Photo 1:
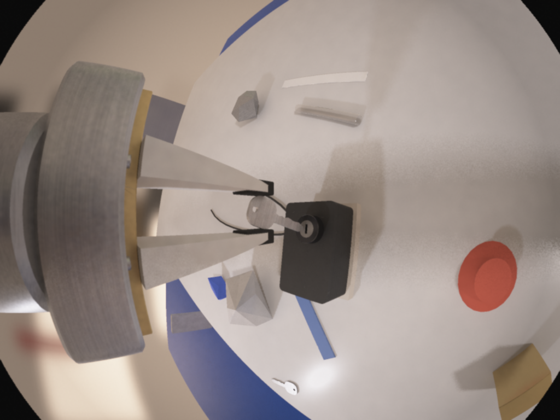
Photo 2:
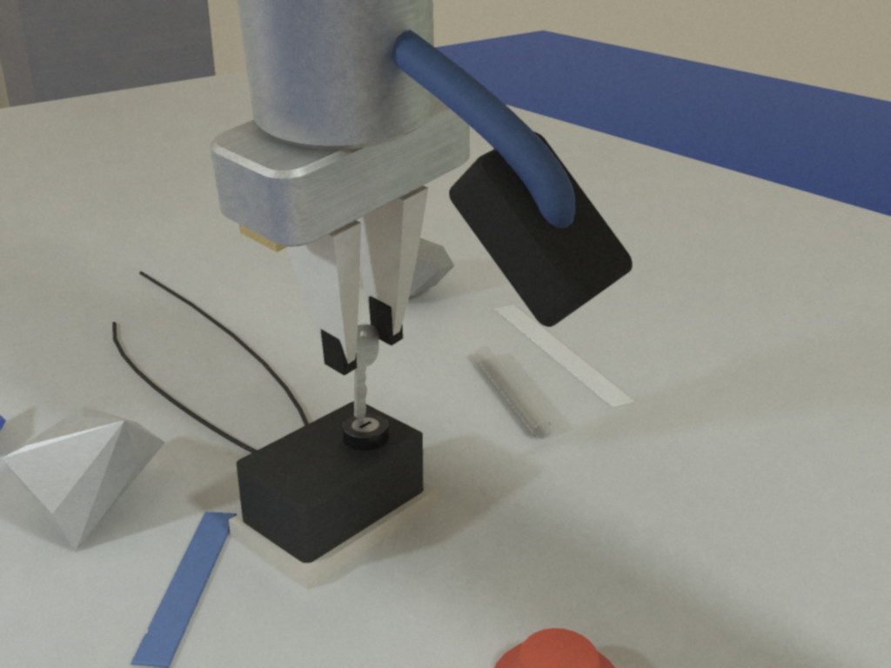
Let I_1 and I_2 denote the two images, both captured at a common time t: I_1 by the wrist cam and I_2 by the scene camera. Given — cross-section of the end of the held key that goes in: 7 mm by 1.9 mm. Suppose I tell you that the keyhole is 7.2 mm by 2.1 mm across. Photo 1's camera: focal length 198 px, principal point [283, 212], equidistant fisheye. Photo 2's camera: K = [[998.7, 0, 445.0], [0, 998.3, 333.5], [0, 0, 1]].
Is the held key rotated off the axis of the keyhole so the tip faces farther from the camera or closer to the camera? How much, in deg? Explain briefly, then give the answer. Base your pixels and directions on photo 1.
If it were straight, the held key would be seen about 39° from end-on
It's seen about 49° from end-on
Its rear end leans 49 - 39 = 10° farther from the camera, so its tip points closer to the camera
=> closer, 10 degrees
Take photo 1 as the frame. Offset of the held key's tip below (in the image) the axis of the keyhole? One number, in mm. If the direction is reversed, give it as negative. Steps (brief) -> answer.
Tip at [302, 228], keyhole at [306, 228]
Gap along the axis ≈ 0.5 mm
Pushed straight in, it lands at [302, 228]
Its miss has a component of 0.3 px up in the image
Scale that way ≈ 1.32 px/mm
Offset = 0.3 / 1.32 = 0.2 mm
=> -0.2
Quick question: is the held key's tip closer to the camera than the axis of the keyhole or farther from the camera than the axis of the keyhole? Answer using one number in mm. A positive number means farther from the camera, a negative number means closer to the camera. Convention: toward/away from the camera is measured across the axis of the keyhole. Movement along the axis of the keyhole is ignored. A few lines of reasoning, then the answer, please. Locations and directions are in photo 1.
Photo 1: tip at [302, 228], keyhole at [306, 228]
Photo 2: tip at [360, 420], keyhole at [365, 424]
Let g be the gap along the axis, d the offset away from photo 1's camera, and s the offset downward in photo 1
s ≈ -0.3 mm
In photo 1 it looks 3.3 mm out along the axis: 0.62 g + 0.79 d = 3.3
In photo 2 it looks 2.1 mm out along the axis: 0.85 g + 0.41 d - 0.34 s = 2.1
Solving: g = 0.5 mm, d = 3.8 mm
=> 3.8
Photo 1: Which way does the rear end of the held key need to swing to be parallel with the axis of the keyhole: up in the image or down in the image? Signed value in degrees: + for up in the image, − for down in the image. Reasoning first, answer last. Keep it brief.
Tip at [302, 228]
30 mm back along its center line: [270, 215]
If it were straight, that would be at [273, 224]
The difference has a component of 8.9 px up in the image
At about 1.5 px/mm, that's 8.9 / 1.5 = 5.9 mm
Its rear end leans asin(5.9 / 30) = 11° that way, so its tip points down in the image
=> -11
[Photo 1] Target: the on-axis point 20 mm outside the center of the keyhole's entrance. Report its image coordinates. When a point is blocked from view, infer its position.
[288, 227]
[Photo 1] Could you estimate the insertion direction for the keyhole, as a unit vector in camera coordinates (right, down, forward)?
[0.70, 0.13, 0.70]
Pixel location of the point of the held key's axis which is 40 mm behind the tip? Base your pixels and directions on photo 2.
[361, 340]
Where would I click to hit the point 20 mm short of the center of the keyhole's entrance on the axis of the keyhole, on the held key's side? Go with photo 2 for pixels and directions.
[363, 388]
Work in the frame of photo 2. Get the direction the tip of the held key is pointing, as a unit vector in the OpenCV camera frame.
[-0.03, 0.98, 0.22]
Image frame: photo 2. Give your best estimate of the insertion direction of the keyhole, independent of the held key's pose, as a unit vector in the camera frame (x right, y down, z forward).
[0.00, 0.89, 0.45]
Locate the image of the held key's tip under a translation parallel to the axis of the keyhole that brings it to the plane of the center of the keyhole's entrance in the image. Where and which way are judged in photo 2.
[360, 421]
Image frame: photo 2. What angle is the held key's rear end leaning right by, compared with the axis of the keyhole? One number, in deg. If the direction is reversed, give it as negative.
3
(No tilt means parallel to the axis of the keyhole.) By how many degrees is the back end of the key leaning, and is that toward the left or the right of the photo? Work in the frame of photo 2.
3°, toward the right.
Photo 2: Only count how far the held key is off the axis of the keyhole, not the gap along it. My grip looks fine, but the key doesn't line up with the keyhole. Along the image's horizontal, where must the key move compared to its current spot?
To the right of it.
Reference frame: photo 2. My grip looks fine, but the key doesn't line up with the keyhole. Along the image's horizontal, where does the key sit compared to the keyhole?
To the left of it.
